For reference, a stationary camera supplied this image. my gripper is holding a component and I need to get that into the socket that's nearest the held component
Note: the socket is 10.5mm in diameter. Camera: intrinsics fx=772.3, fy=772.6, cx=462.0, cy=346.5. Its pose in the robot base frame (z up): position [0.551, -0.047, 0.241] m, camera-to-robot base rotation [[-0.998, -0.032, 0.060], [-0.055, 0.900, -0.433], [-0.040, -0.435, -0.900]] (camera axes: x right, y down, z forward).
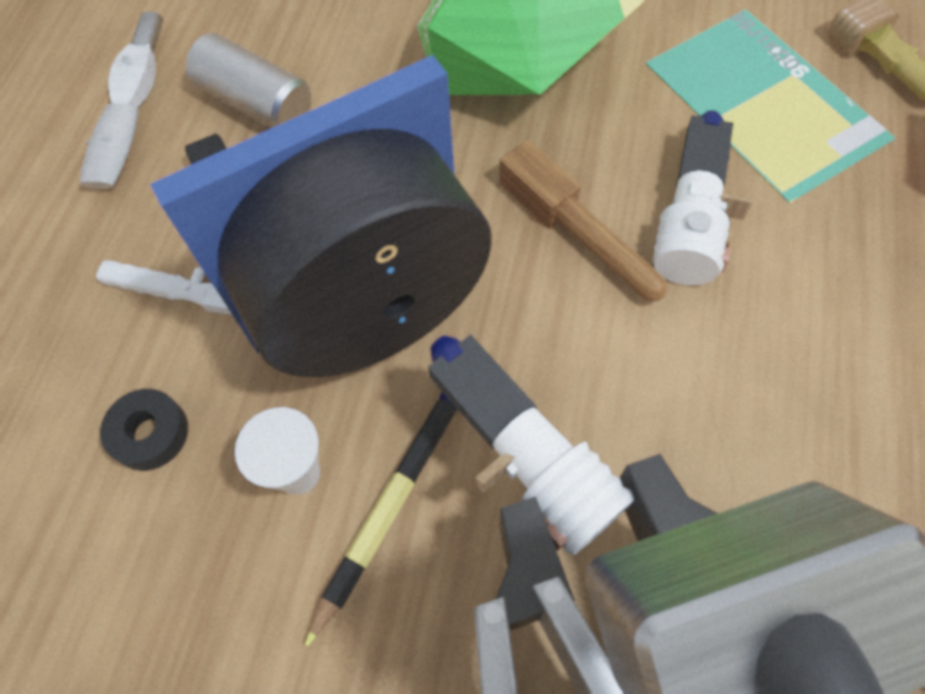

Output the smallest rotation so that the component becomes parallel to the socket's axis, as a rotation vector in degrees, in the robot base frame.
[2, 1, -9]

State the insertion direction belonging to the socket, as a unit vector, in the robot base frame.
[0.55, -0.84, 0.00]

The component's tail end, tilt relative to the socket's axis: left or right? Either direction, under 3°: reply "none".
Right

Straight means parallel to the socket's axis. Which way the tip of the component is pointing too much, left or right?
It points too much to the left.

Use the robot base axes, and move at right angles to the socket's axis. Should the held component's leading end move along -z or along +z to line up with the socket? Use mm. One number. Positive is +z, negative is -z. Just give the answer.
-3.0

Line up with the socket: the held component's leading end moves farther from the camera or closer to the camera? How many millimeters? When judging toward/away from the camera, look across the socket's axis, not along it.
2.3 mm farther

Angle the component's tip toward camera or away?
away

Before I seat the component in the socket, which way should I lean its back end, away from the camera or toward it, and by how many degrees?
Toward the camera, by 4.0 degrees.

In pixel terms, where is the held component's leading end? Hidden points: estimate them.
(438, 342)

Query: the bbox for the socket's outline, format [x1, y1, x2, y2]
[383, 295, 414, 318]

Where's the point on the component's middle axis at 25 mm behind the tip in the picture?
(493, 404)

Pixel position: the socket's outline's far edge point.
(403, 313)

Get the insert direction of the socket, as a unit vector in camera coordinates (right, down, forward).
[-0.50, -0.77, 0.39]

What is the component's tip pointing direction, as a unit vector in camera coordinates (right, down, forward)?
[-0.64, -0.70, 0.32]

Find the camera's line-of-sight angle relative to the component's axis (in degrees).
69.9

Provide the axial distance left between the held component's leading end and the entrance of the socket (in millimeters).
18.1

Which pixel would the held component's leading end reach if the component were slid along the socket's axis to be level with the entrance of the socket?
(408, 296)

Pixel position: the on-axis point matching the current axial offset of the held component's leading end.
(427, 353)

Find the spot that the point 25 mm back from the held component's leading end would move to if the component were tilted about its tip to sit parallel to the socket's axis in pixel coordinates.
(482, 411)
